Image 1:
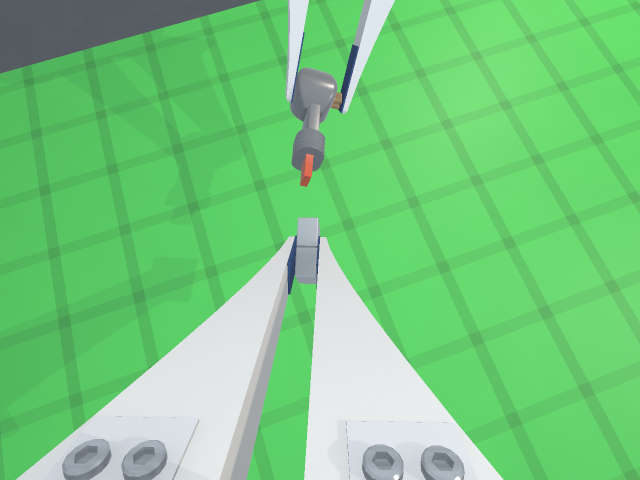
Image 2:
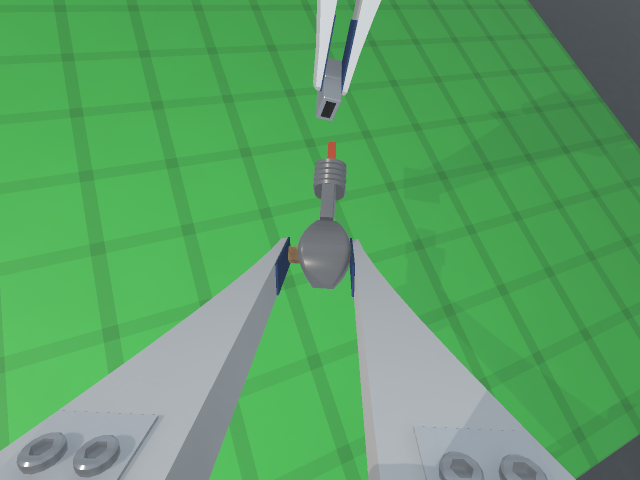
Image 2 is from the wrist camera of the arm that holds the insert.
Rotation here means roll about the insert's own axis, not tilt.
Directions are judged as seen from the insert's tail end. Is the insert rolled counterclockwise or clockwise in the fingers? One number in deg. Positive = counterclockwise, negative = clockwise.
0
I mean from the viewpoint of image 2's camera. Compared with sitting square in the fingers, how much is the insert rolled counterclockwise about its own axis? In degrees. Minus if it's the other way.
0
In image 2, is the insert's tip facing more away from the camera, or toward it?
Away
